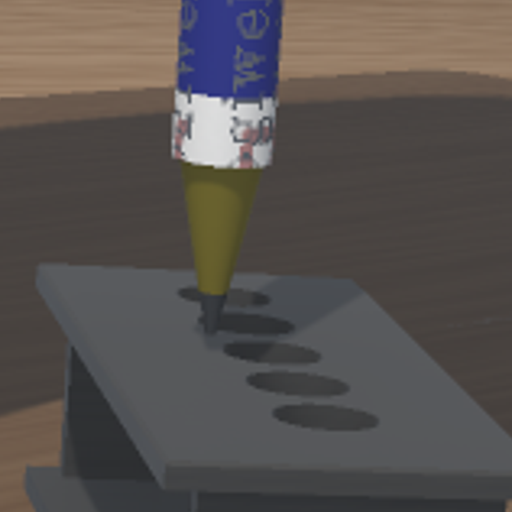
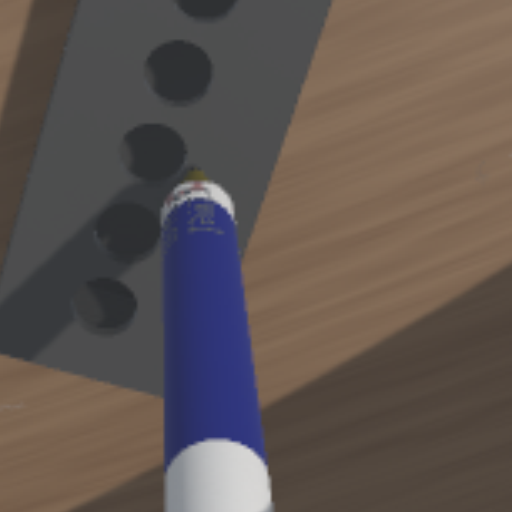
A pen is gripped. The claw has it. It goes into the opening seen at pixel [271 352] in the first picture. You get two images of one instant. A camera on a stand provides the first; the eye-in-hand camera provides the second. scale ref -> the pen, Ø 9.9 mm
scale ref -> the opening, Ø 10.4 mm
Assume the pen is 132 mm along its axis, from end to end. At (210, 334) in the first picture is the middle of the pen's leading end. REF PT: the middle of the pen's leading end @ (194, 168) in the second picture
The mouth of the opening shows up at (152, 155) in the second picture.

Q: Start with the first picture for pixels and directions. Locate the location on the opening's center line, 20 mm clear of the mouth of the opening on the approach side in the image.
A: (286, 156)
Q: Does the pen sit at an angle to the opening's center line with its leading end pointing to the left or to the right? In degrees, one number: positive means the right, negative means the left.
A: 0.3
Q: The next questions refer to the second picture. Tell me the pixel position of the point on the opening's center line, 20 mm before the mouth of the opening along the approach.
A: (149, 207)
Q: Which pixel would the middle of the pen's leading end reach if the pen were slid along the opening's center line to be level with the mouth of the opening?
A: (194, 164)
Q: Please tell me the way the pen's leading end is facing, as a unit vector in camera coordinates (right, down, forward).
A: [-0.04, -0.29, 0.96]
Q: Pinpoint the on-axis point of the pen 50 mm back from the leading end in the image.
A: (205, 316)
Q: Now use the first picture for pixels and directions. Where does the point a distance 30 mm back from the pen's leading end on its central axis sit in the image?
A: (230, 36)
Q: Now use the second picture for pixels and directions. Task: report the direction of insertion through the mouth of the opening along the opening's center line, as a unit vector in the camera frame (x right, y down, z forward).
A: [-0.03, -0.31, 0.95]
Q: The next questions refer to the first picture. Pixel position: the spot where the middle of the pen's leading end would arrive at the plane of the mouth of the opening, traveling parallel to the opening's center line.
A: (209, 351)
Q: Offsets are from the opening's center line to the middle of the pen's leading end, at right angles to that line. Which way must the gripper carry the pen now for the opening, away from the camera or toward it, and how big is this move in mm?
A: Away from the camera, 2 mm.
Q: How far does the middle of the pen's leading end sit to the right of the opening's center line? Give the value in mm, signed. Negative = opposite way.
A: -6
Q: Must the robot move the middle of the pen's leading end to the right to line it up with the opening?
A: Yes
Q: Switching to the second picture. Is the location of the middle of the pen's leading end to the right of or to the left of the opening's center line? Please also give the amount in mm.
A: Right, 6 mm
